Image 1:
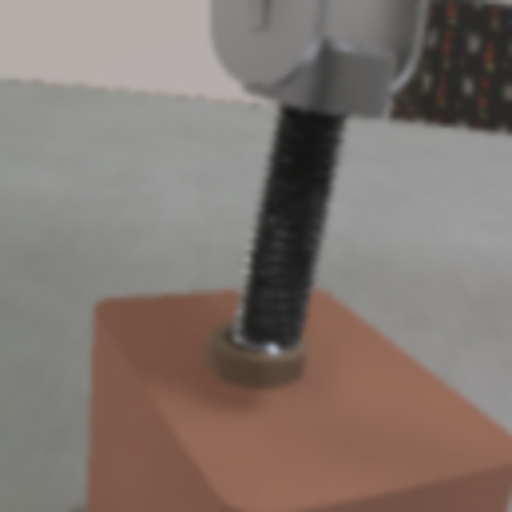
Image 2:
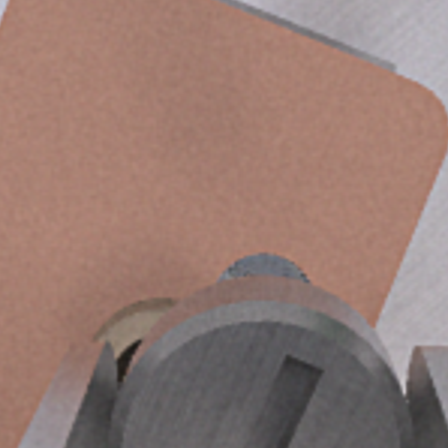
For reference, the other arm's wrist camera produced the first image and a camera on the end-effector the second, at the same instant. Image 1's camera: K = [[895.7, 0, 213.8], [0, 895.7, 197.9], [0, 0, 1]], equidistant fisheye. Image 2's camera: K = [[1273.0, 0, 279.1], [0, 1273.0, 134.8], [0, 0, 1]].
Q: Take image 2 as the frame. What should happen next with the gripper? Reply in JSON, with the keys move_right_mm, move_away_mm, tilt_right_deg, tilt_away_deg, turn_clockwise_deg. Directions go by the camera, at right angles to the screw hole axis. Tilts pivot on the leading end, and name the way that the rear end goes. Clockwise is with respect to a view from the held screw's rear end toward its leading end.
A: {"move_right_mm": -13.5, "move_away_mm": 8.6, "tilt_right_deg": 6, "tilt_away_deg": 2, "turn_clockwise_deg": 0}
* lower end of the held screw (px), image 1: [265, 340]
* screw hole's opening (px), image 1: [257, 338]
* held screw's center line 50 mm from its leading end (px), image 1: [326, 38]
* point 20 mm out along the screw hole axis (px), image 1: [269, 236]
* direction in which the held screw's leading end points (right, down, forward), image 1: [-0.18, 0.96, 0.21]
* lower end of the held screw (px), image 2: [263, 303]
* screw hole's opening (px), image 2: [161, 385]
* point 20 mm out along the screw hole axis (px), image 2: [167, 445]
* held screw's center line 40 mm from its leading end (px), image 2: [261, 414]
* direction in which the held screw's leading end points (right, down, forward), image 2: [-0.01, -0.09, 1.00]
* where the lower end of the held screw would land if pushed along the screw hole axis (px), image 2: [257, 288]
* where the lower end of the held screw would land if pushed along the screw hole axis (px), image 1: [260, 378]
